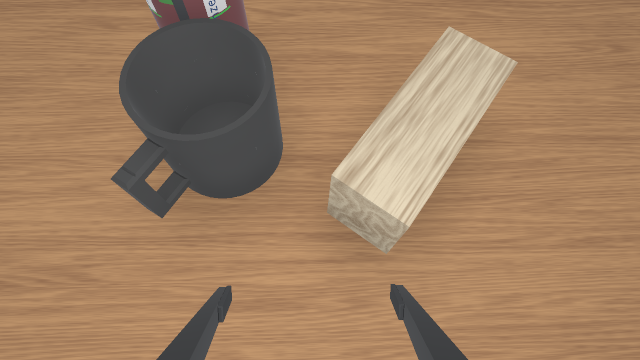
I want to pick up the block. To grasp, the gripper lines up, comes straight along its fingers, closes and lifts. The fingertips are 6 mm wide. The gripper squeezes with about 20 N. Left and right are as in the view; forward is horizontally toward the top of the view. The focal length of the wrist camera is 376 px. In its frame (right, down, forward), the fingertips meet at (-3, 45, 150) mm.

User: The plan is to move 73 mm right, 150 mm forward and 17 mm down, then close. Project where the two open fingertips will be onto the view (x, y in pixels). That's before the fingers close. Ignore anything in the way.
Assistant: (382, 37) and (486, 37)

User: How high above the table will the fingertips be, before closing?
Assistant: 71 mm

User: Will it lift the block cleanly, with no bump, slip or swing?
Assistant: No.

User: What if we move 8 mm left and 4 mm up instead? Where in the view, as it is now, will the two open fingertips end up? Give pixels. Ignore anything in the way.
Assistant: (210, 291) and (372, 289)
